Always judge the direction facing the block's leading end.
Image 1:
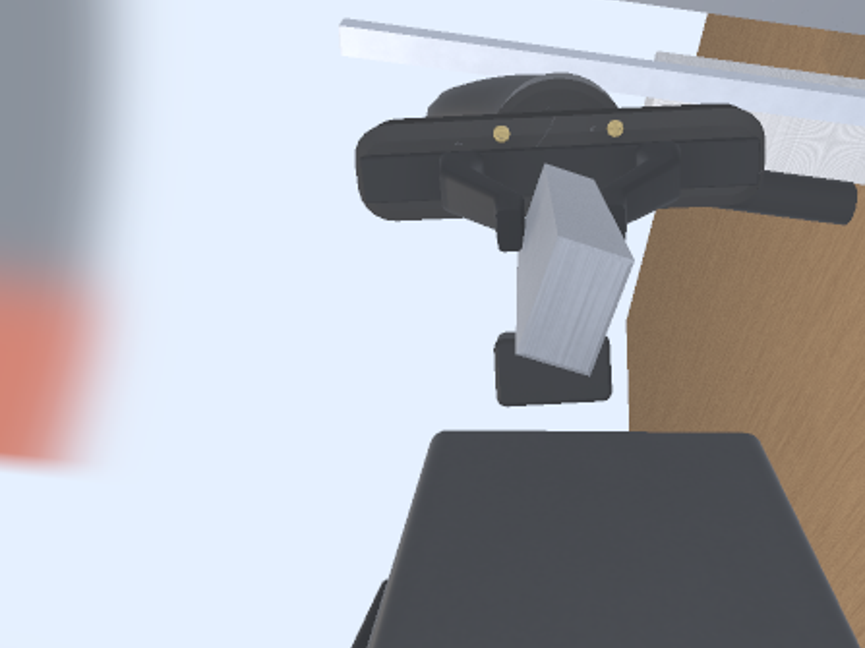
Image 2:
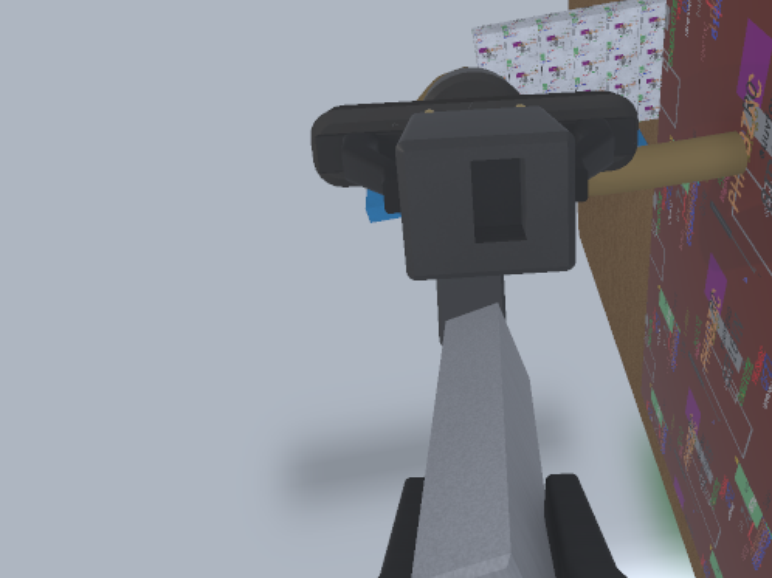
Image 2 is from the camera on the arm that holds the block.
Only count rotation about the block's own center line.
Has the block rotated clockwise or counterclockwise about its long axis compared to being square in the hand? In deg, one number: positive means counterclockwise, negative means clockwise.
-22

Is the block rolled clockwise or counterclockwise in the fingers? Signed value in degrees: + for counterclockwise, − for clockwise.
-22
